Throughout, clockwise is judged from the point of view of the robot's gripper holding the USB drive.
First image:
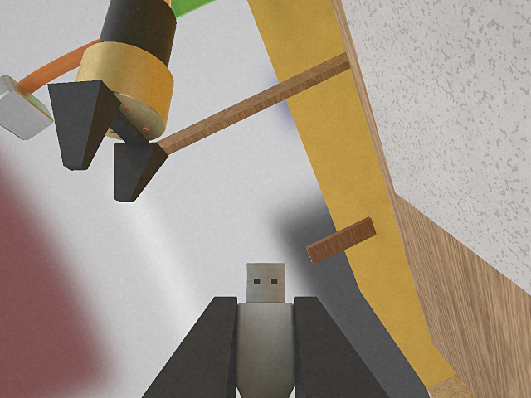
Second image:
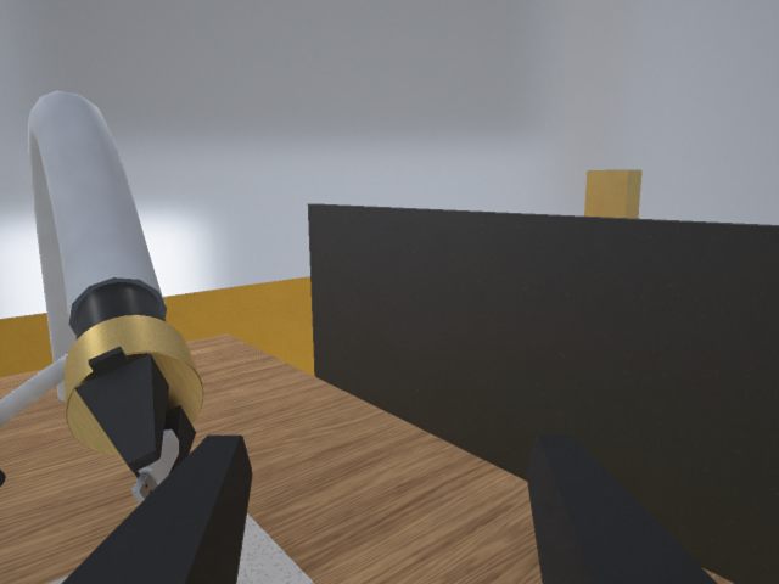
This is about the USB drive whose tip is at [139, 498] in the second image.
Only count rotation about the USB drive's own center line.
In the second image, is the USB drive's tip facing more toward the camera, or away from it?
toward
